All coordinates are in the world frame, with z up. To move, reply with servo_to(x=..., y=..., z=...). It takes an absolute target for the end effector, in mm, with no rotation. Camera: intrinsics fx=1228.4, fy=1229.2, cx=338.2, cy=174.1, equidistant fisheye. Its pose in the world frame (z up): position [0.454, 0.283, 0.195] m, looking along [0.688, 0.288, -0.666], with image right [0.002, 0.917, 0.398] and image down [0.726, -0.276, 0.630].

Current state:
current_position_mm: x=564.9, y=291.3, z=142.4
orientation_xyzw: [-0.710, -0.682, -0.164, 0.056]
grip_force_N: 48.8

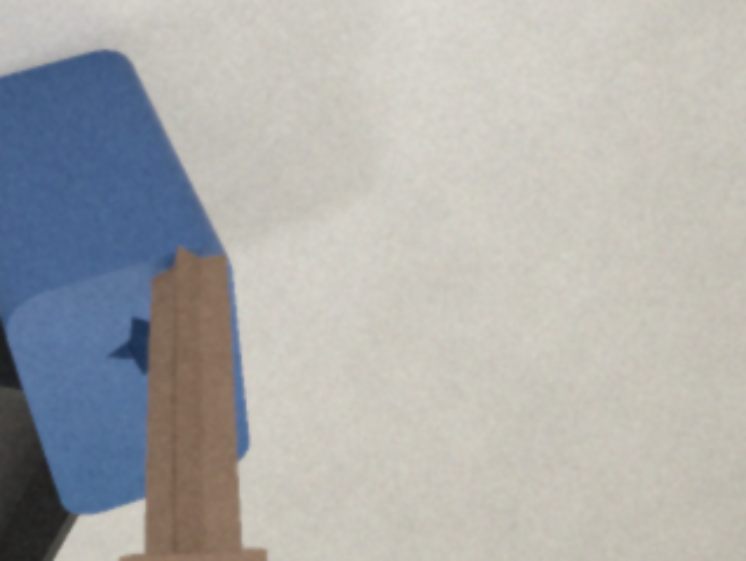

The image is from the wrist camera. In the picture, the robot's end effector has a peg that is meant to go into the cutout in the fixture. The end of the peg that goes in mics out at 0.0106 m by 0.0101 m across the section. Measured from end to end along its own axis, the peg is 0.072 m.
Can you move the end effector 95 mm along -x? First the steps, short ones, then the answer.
Now at x=564.9, y=291.3, z=142.4
Move by x=-95.0, y=0.0, z=0.0
x: 564.9 - 95.0 = 469.9
y: 291.3 + 0.0 = 291.3
z: 142.4 + 0.0 = 142.4
Answer: servo_to(x=469.9, y=291.3, z=142.4)
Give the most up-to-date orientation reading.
[-0.710, -0.682, -0.164, 0.056]
